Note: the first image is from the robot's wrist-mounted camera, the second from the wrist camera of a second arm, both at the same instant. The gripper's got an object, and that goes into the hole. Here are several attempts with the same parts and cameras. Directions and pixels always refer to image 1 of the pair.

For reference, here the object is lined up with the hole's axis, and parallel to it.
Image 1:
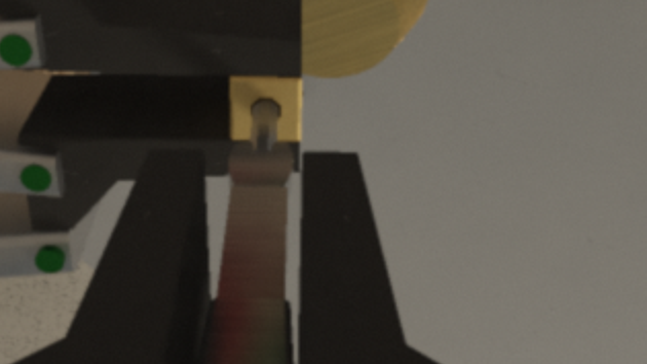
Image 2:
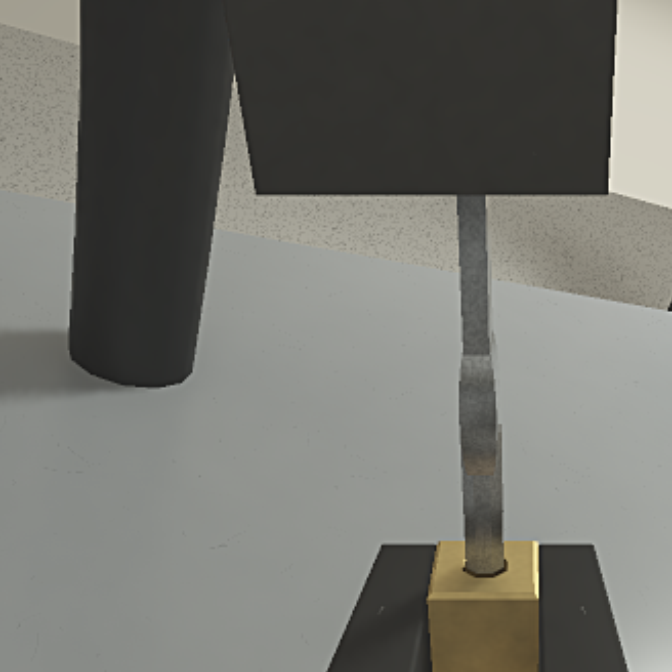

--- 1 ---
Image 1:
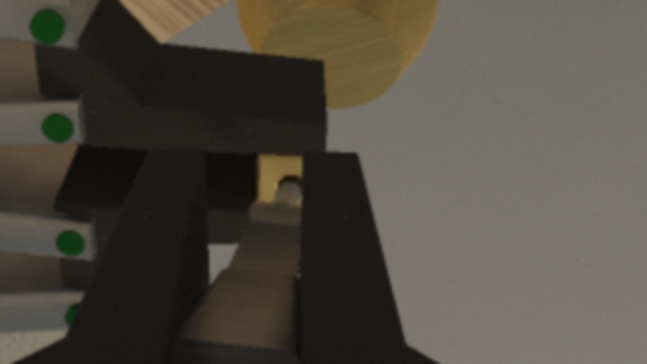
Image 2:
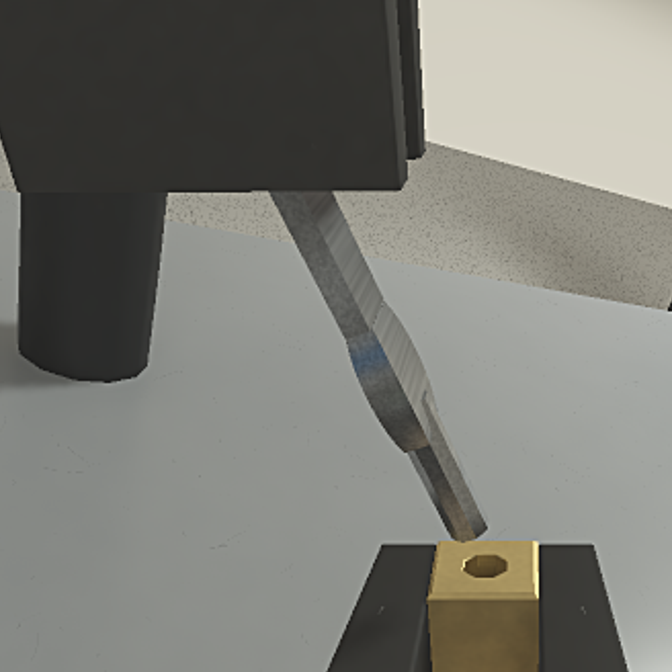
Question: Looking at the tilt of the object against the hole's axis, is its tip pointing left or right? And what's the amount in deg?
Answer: Right, 4°

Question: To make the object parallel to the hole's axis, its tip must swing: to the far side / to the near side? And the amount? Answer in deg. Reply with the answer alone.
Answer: Near side, 21°

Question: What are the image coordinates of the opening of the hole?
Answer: (290,186)

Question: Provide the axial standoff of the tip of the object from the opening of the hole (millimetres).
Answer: 4.0 mm

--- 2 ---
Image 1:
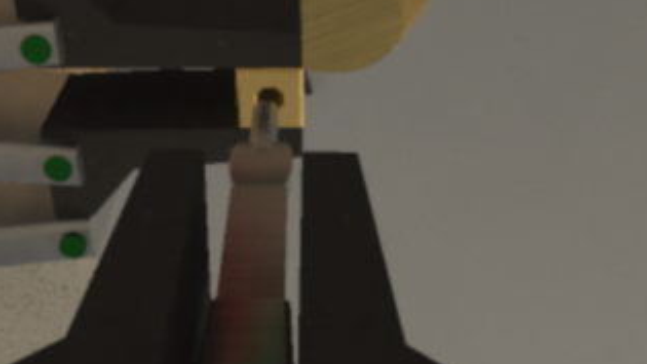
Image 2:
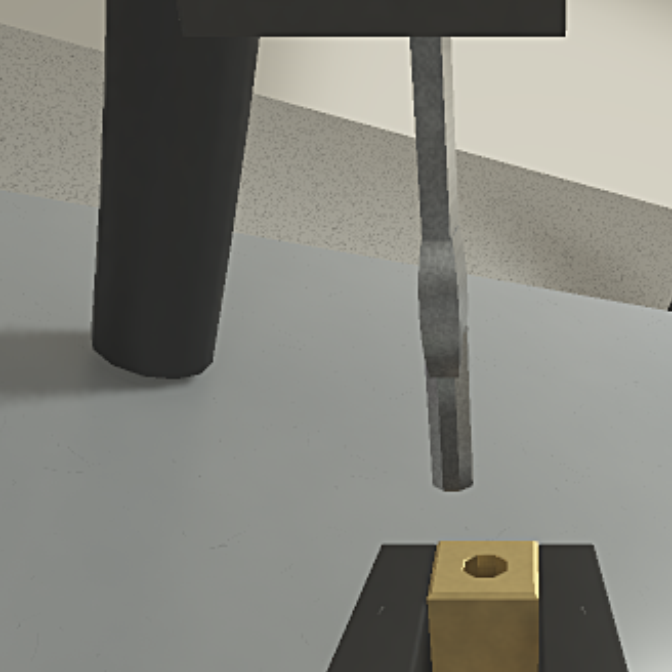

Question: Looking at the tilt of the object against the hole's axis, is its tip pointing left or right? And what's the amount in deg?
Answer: 0°

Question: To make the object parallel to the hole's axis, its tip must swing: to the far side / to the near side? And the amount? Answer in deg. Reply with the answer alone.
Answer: 0°

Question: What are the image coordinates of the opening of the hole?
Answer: (270,99)

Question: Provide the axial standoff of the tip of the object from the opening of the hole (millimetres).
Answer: 8.8 mm

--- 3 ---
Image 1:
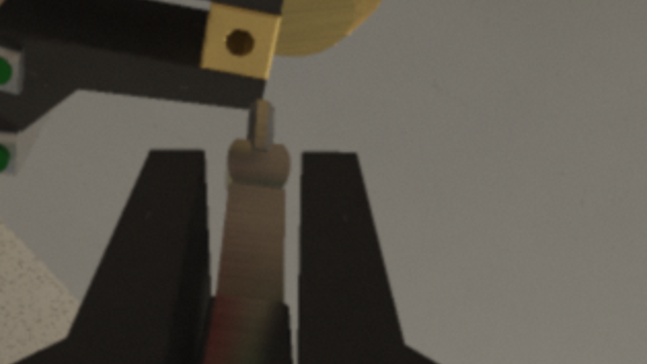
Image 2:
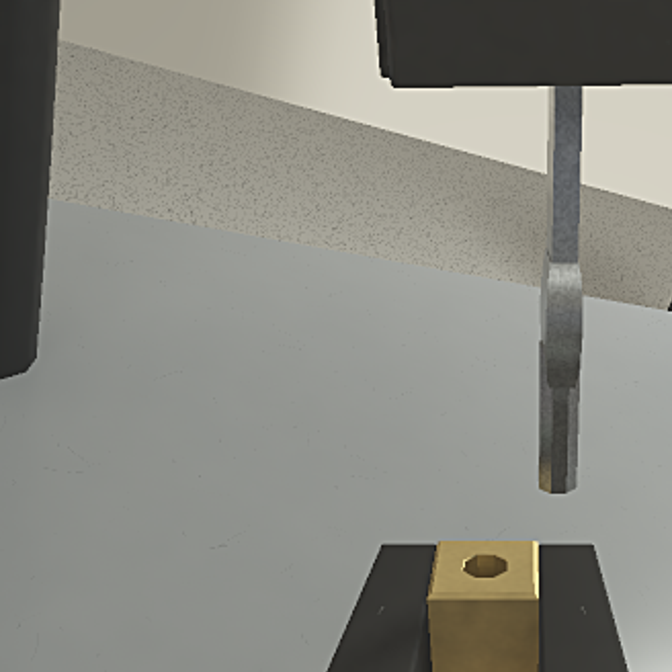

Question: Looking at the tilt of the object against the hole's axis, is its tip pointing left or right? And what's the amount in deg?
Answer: Left, 1°

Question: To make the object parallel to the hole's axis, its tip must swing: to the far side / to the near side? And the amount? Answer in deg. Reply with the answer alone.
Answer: 0°

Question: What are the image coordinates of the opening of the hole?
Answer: (239,43)

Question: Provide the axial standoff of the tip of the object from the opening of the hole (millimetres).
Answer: 6.0 mm

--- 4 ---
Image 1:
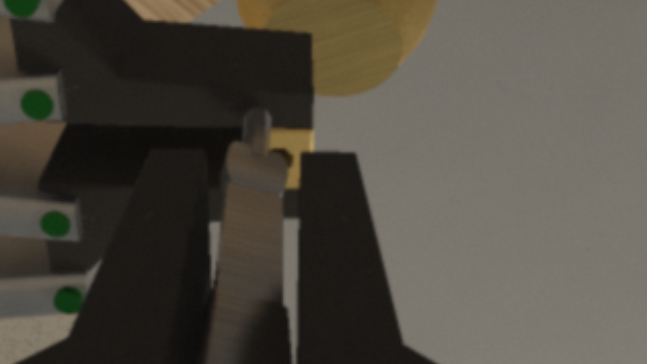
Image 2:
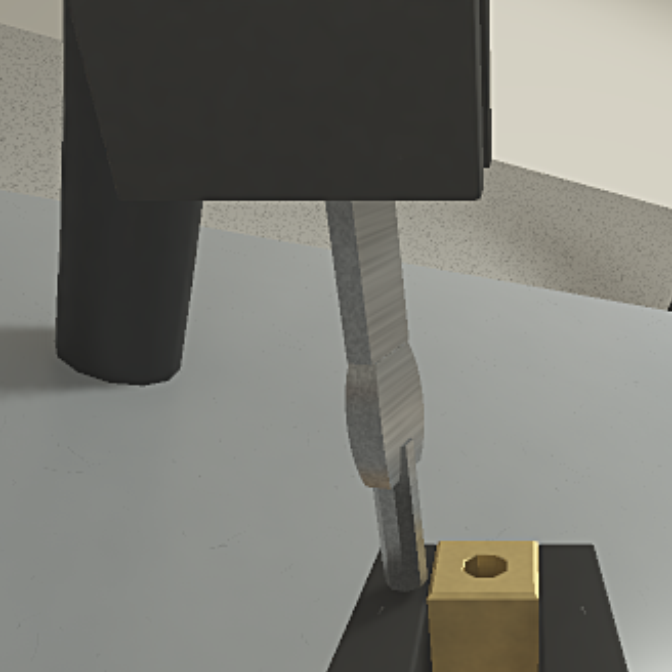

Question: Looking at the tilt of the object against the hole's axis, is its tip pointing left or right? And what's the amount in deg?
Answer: Left, 1°

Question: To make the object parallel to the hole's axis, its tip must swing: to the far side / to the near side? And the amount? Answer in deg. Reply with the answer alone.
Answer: Near side, 2°

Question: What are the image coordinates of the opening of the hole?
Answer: (278,160)

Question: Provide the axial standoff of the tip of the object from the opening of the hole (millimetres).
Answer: 0.2 mm

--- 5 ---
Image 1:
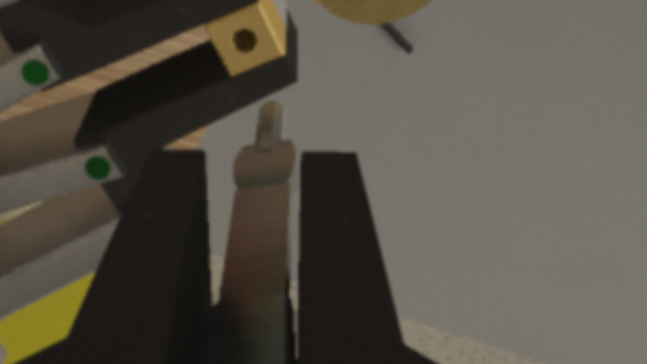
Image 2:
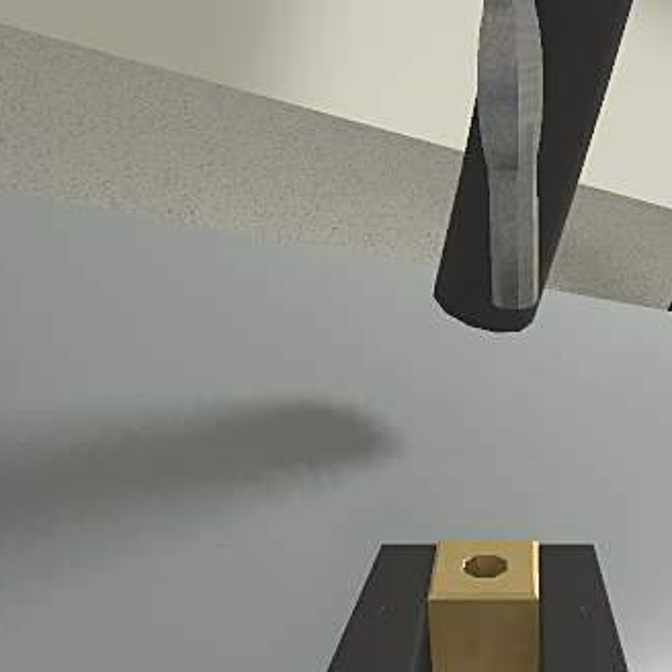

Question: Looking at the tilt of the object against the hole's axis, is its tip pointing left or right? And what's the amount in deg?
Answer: Right, 1°

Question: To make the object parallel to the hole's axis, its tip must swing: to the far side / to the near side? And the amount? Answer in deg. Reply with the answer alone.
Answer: 0°

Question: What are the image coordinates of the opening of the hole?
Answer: (244,40)

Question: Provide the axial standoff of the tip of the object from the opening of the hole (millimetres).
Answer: 23.4 mm
